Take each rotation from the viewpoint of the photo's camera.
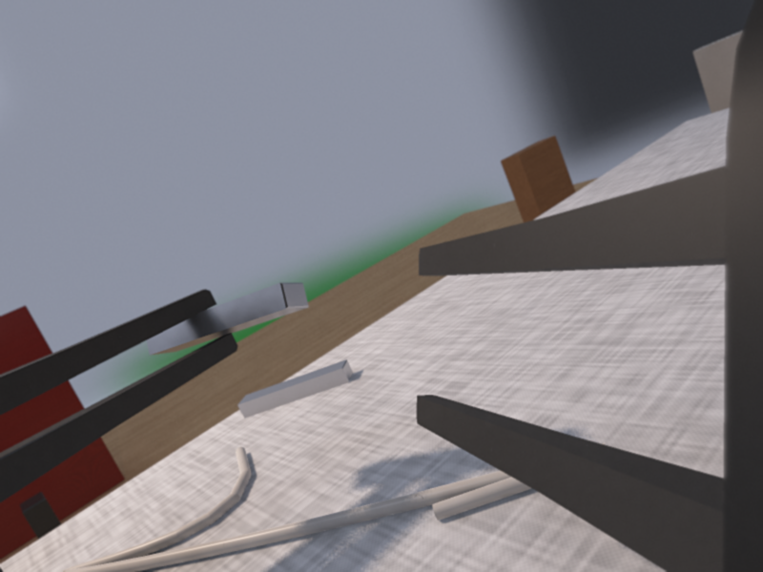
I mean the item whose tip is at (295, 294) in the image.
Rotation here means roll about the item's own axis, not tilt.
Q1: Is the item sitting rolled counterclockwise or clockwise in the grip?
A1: clockwise
